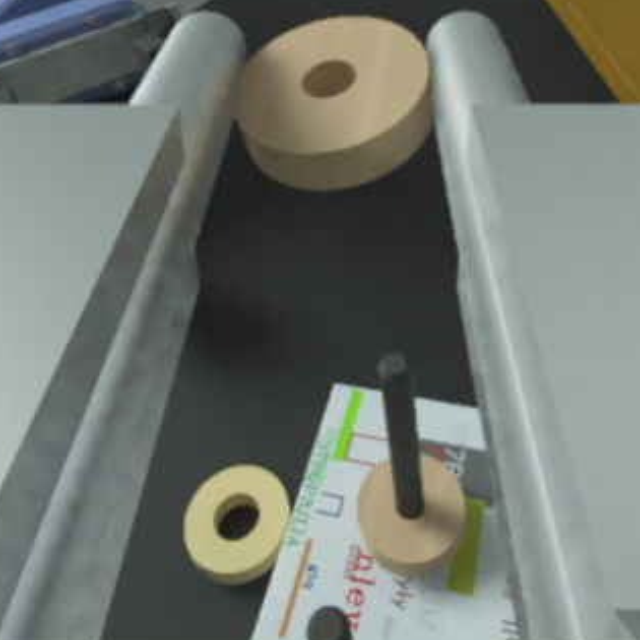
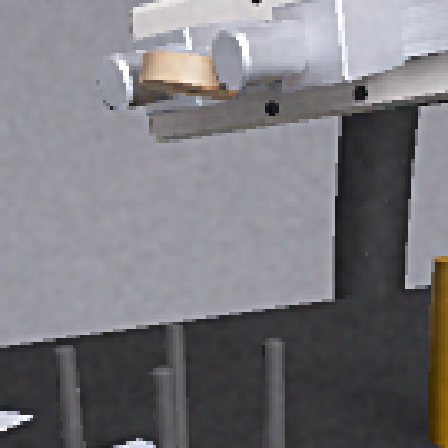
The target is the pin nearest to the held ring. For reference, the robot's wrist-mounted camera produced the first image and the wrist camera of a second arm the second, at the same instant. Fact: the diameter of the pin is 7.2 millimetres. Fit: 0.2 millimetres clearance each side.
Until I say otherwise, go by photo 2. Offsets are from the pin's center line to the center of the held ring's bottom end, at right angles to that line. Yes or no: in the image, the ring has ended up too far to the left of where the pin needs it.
No

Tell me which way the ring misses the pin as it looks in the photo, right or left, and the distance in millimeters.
Right, 11.0 millimeters

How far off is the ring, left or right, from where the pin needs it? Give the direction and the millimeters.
11.0 mm right

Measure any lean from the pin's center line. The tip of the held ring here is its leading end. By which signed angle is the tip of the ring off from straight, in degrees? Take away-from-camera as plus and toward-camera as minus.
-4°

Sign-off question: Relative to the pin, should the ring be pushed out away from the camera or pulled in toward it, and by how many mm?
In toward the camera, 11.0 mm

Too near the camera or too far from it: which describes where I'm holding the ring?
Too far from it.

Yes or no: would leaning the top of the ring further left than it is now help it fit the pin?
yes

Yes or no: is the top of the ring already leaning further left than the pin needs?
no
